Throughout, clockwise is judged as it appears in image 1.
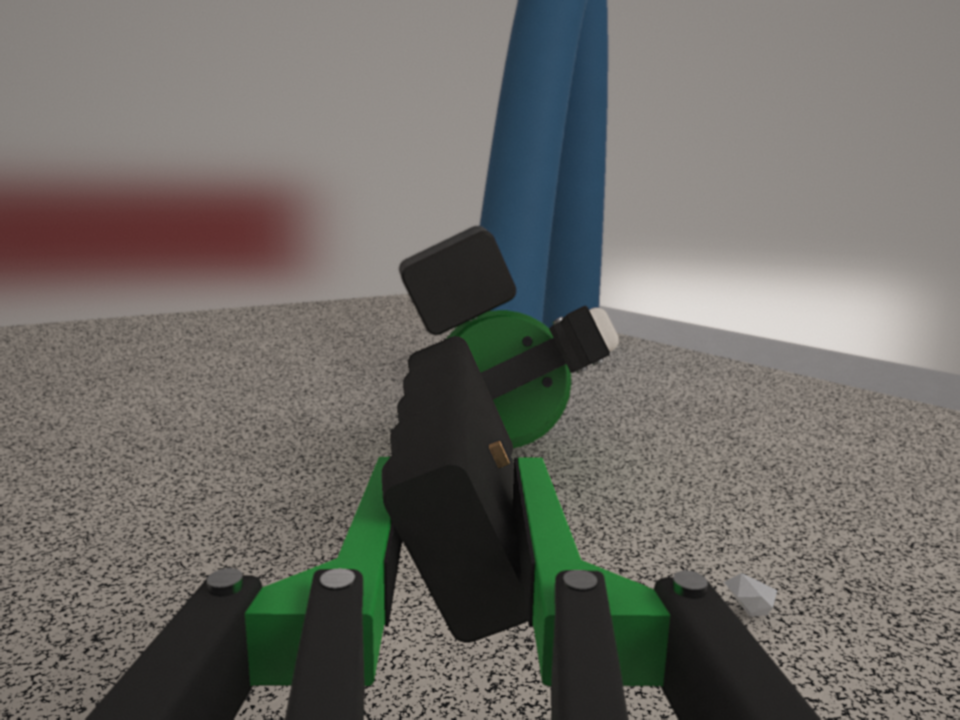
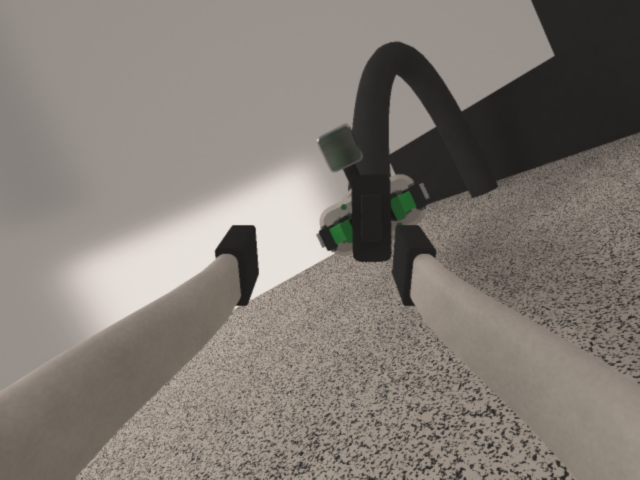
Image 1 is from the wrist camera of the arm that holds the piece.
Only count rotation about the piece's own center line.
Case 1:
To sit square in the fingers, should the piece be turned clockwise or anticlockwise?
Clockwise
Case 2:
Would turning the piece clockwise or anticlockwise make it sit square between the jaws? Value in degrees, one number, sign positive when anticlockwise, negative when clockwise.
-24
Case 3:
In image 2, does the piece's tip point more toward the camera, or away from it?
Toward
